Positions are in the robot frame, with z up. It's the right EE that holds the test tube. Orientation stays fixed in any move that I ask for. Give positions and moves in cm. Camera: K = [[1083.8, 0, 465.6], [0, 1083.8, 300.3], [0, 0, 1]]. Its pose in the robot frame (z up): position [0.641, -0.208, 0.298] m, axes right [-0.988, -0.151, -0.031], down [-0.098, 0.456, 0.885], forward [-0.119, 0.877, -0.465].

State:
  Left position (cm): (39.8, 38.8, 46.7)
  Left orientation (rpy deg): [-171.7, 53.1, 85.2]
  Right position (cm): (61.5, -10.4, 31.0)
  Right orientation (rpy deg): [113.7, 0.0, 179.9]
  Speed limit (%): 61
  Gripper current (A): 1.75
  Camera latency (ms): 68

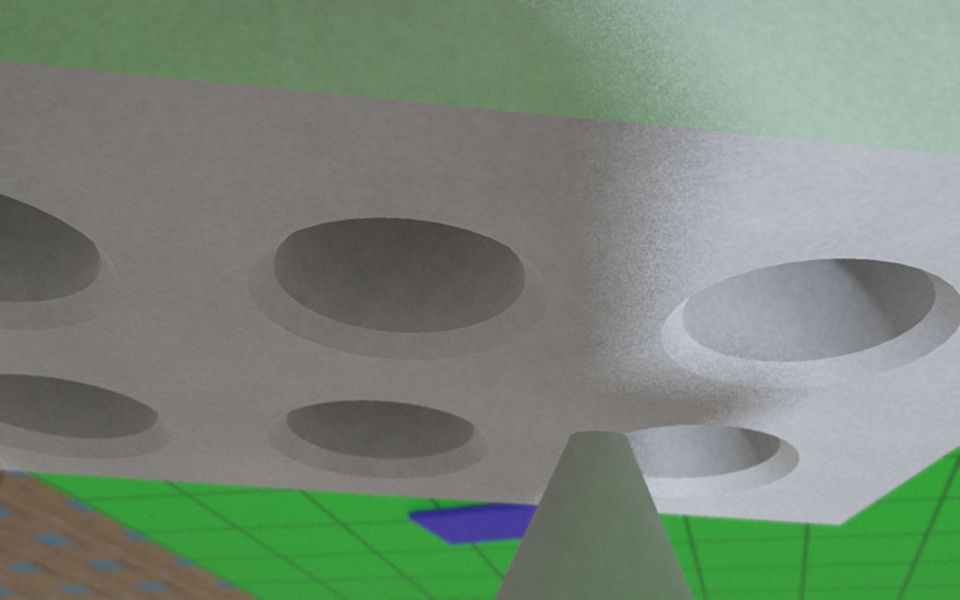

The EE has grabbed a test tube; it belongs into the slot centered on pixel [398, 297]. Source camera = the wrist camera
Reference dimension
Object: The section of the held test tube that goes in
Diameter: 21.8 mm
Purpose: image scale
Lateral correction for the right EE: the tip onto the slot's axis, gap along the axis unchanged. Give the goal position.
(63.6, -11.4, 31.0)
